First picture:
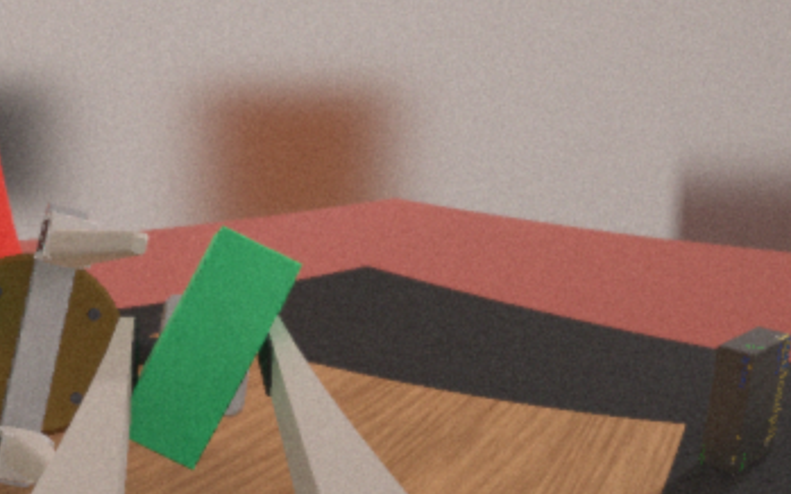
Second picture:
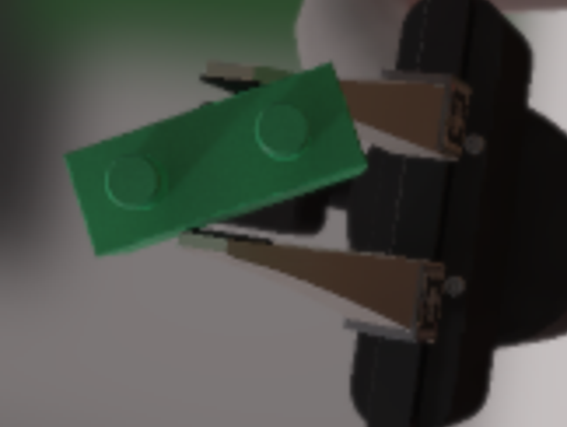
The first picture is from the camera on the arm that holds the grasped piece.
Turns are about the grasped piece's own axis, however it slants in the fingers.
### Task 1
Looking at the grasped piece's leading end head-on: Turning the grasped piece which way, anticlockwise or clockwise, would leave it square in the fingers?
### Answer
clockwise
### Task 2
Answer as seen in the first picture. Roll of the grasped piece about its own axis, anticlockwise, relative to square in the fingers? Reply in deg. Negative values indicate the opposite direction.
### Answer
-27.6
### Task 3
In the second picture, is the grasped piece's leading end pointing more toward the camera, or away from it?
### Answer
toward
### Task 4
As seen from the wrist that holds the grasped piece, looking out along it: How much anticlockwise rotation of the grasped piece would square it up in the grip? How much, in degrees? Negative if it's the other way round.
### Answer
27.6
